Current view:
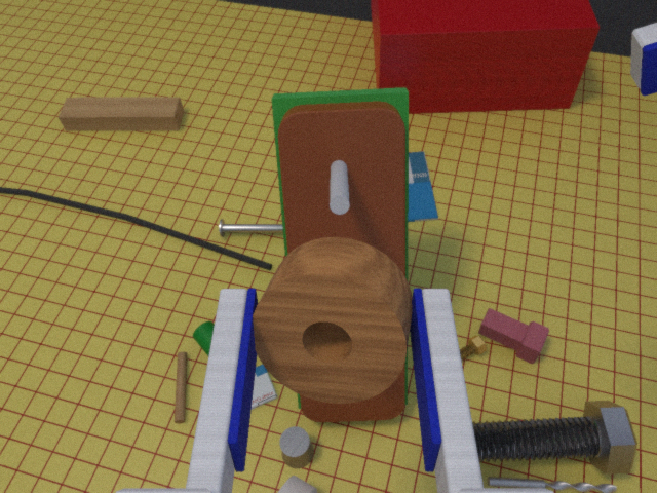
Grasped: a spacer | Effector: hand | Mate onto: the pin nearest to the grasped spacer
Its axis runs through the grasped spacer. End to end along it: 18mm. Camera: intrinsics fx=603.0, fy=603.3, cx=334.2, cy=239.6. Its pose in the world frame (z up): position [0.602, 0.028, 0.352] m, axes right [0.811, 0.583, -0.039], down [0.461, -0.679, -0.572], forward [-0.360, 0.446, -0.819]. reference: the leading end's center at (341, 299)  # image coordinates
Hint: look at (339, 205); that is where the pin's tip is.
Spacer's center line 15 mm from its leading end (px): (329, 336)
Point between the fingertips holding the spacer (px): (334, 304)
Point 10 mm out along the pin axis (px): (339, 215)
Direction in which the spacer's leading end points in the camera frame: [0.19, -0.46, 0.87]
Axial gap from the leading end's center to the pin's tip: 72 mm
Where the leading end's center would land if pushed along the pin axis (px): (339, 200)
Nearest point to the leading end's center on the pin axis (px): (341, 306)
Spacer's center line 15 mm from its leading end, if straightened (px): (342, 332)
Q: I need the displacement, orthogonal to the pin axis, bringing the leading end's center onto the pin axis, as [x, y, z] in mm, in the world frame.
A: [0.6, -0.7, -1.5]
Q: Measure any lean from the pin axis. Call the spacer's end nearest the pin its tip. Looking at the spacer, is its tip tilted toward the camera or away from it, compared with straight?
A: toward
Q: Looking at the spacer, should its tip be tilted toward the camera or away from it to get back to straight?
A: away
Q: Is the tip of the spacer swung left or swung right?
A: It's swung right.
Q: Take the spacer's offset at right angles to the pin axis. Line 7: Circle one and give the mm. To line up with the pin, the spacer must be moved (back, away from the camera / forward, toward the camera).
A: Back, away from the camera, 2 mm
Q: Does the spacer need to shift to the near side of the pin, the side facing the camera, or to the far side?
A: far
